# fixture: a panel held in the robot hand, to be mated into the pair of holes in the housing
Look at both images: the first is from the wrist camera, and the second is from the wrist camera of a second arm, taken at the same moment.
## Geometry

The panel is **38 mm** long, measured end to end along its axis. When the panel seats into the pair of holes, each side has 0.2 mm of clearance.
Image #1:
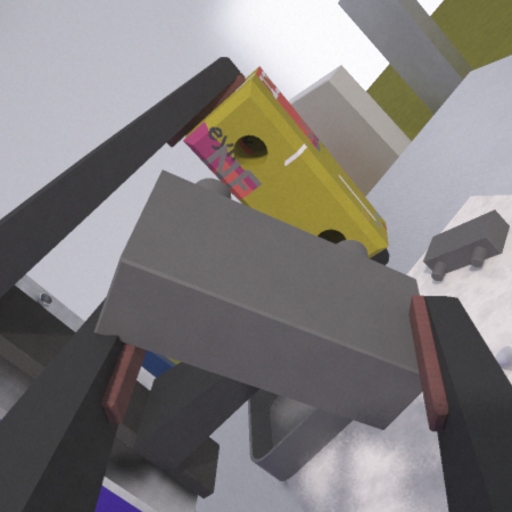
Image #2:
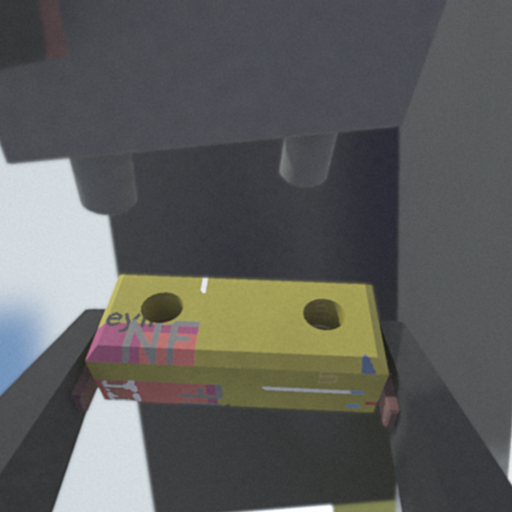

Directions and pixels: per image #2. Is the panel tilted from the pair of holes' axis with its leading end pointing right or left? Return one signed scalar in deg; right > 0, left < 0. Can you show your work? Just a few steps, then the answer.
Leading end at (213, 187)
20 mm back along its center line: (215, 50)
If it were straight, that would be at (202, 48)
The difference has a component of 13.4 px right
At about 7.89 px/mm, that's 13.4 / 7.89 = 1.7 mm
Its rear end leans asin(1.7 / 20) = 5° that way, so its leading end points left
Answer: -5
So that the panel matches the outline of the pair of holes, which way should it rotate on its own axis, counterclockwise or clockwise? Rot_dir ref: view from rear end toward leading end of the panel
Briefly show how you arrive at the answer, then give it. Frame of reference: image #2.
Across its leading end, its midline runs from (82, 205) to (322, 173)
Matched to the pair of holes, that would run from (87, 173) to (335, 201)
So it's rolled about 24° counterclockwise
Answer: Clockwise
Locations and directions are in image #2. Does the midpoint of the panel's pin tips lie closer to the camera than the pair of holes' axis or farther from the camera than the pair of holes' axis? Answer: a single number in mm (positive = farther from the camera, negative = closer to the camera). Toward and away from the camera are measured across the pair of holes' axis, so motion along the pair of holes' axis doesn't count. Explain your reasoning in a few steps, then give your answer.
Image #2: leading end at (213, 187), pair of holes at (242, 310)
Image #1: leading end at (282, 225), pair of holes at (292, 199)
Let g be the gap along the axis, d the offset away from image #2's camera, and s the offset to the right in image #2
s ≈ -4.2 mm
In image #2 it looks 20.0 mm out along the axis: 0.68 g + 0.74 d + 0.03 s = 20.0
In image #1 it looks 5.6 mm out along the axis: 0.44 g - 0.75 d + 0.49 s = 5.6
Solving: g = 24.8 mm, d = 4.4 mm
Answer: 4.4
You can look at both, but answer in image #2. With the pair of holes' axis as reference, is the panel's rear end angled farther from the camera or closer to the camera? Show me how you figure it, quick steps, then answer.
If it were straight, the panel would be seen about 59° from end-on
It's seen about 57° from end-on
Its rear end leans 59 - 57 = 2° closer to the camera, so its leading end points farther from the camera
Answer: Closer
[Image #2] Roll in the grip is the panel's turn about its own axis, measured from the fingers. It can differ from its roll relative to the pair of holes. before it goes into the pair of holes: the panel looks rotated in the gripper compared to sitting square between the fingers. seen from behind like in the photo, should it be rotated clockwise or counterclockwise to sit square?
counterclockwise
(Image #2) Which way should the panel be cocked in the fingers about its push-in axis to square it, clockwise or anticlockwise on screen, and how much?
anticlockwise, 27°
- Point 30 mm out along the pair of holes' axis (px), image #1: (281, 261)
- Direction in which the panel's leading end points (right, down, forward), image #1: [0.03, -0.64, 0.77]
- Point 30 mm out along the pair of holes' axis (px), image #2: (239, 172)
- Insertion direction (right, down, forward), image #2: [-0.01, 0.67, 0.74]
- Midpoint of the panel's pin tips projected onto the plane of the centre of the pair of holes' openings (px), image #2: (221, 295)
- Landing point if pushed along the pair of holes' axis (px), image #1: (292, 177)
